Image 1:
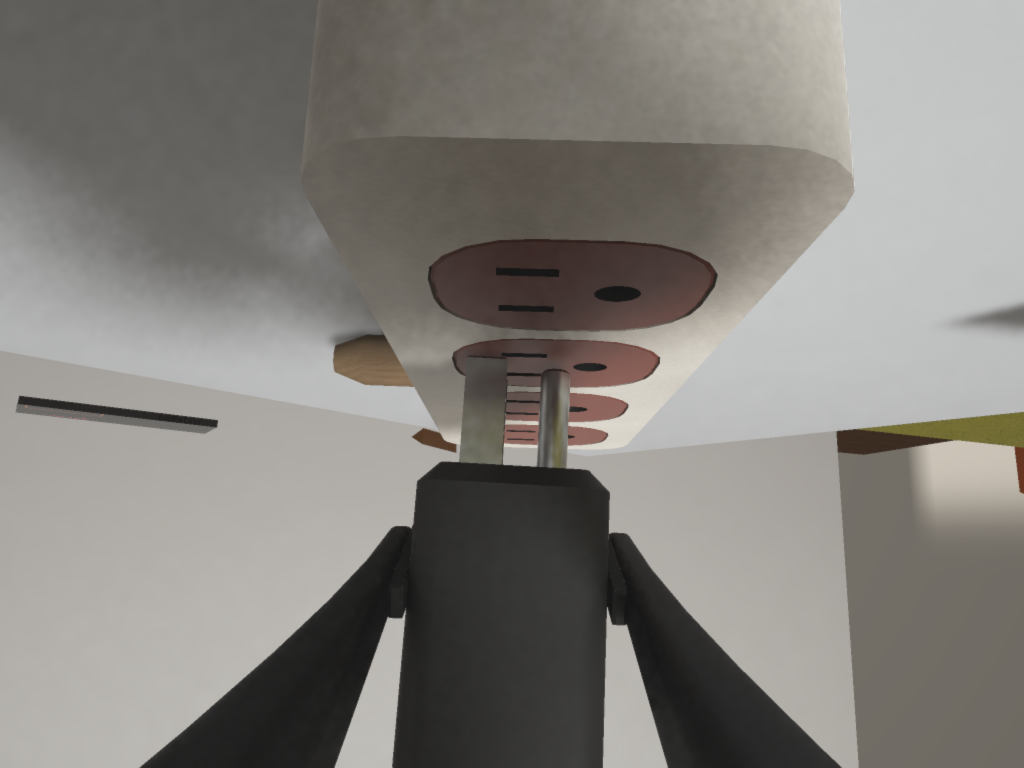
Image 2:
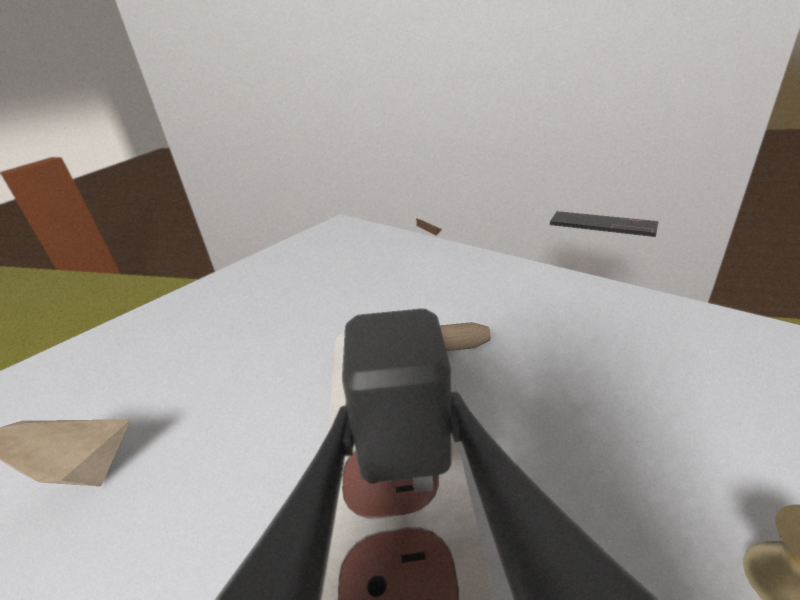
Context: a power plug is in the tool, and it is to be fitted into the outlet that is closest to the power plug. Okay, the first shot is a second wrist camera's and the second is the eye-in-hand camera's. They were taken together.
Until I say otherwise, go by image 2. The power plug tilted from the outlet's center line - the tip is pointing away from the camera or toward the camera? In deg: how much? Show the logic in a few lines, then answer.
If it were straight, the power plug would be seen about 36° from end-on
It's seen about 35° from end-on
Its tail end leans 36 - 35 = 1° toward the camera, so its tip points away from the camera
Final answer: Away, 1°
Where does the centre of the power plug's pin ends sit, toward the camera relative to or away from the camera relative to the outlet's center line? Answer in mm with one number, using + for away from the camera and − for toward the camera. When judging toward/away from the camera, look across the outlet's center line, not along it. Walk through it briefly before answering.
Image 2: tip at (406, 475), outlet at (390, 474)
Image 1: tip at (519, 369), outlet at (554, 366)
Let g be the gap along the axis, d the offset away from image 2's camera, and s the offset to the right in image 2
s ≈ 5.6 mm
In image 2 it looks -1.5 mm out along the axis: 0.6 g + 0.8 d - 0.02 s = -1.5
In image 1 it looks 0.7 mm out along the axis: 0.97 g + 0.25 d = 0.7
Solving: g = 1.4 mm, d = -2.8 mm
Final answer: -2.8
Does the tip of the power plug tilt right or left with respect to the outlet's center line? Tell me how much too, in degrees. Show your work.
Tip at (406, 475)
50 mm back along its center line: (396, 366)
If it were straight, that would be at (391, 364)
The difference has a component of 4.5 px right
At about 3.53 px/mm, that's 4.5 / 3.53 = 1.3 mm
Its tail end leans asin(1.3 / 50) = 1° that way, so its tip points left
Final answer: Left, 1°
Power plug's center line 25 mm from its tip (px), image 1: (511, 525)
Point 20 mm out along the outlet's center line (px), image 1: (552, 487)
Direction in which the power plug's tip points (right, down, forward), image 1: [0.06, -0.97, 0.25]
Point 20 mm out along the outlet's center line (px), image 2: (383, 435)
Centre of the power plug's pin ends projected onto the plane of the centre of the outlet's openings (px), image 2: (407, 477)
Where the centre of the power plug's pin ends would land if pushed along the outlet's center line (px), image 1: (520, 361)
